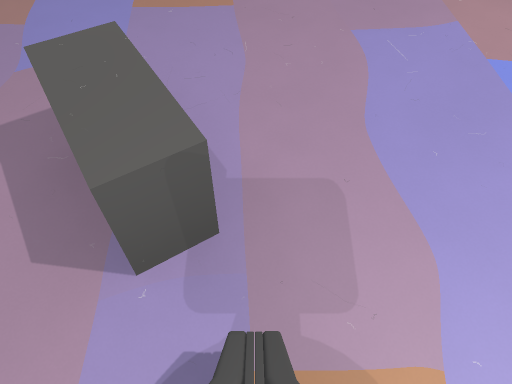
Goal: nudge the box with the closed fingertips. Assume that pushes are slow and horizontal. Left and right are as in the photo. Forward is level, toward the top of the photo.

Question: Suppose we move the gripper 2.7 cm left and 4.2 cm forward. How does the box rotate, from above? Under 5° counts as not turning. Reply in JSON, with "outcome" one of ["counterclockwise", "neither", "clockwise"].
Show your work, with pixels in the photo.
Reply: The push goes from (254, 373) to (168, 226).
In the photo, it goes mostly up.
The center of mass is at (125, 143). Projected to the push's height, it's at (132, 162).
The push's line passes through the center of mass.
Pushing up, through the center of mass, slides it with almost no turn.
Answer: {"outcome": "neither"}
